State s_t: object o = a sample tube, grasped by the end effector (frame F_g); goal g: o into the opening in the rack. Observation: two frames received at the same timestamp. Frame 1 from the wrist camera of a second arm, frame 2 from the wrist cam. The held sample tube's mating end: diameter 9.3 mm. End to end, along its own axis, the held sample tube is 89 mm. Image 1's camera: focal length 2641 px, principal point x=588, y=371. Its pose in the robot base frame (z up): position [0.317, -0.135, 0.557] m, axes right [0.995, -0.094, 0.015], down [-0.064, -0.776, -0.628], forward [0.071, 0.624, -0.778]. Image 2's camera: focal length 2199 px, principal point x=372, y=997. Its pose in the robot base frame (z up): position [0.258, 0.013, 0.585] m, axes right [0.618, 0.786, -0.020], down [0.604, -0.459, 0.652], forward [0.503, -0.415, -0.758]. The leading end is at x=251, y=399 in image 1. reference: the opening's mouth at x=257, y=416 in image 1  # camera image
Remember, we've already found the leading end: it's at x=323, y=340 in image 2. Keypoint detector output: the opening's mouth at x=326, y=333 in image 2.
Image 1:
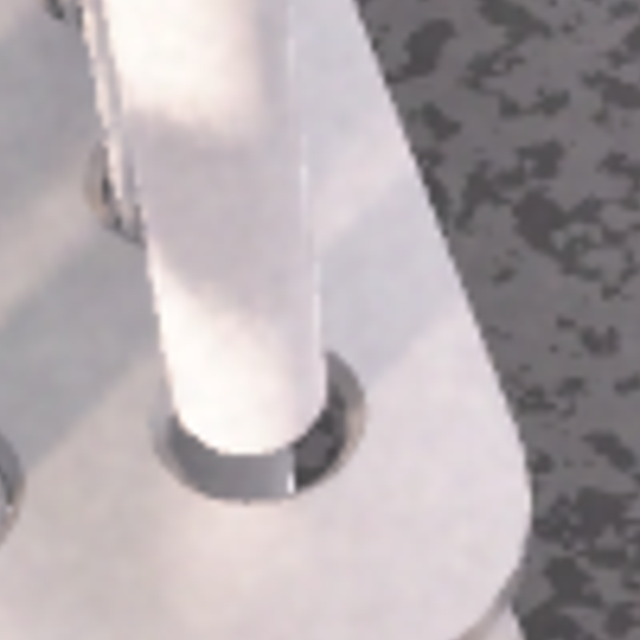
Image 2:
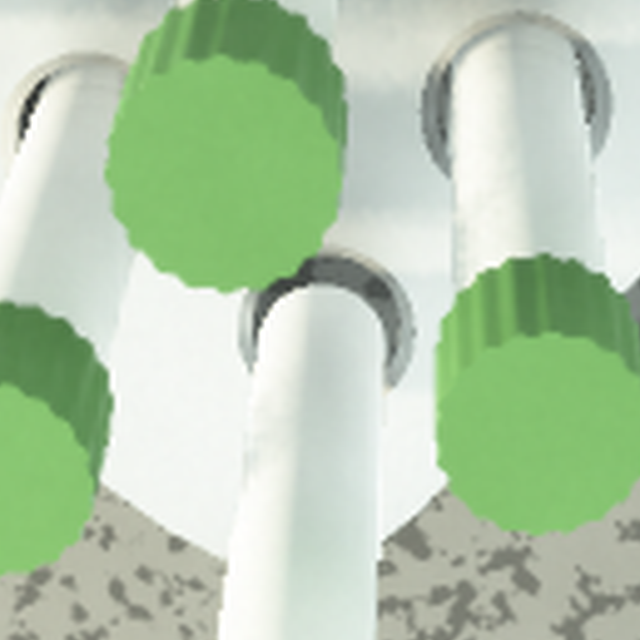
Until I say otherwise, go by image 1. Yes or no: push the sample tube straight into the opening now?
Yes. It's lined up and straight, so push it straight in.

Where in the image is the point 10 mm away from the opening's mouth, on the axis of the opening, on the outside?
x=243, y=310

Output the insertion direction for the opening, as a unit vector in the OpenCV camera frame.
[-0.02, 0.63, 0.78]

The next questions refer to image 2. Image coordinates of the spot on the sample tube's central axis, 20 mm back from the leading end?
x=312, y=467

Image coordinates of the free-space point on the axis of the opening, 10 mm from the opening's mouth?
x=321, y=392

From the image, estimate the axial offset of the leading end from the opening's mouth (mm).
1.7 mm

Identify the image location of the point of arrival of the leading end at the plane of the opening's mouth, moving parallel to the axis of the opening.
x=324, y=330

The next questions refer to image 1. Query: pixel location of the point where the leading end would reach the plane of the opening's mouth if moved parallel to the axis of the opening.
x=253, y=416
